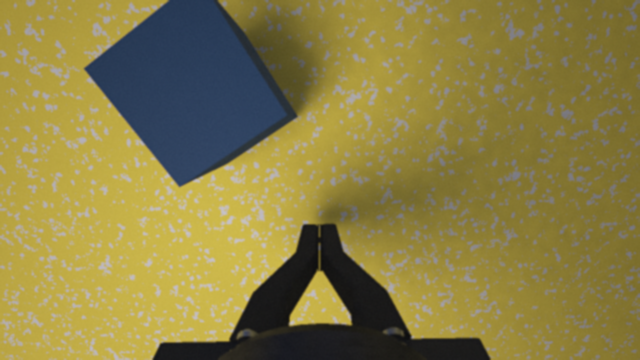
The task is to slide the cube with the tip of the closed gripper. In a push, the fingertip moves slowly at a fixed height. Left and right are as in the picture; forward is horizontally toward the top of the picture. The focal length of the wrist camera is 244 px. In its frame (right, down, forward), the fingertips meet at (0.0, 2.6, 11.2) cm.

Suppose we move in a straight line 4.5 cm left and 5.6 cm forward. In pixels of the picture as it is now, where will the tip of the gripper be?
(209, 109)

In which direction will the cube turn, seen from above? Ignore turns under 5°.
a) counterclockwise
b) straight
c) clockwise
c
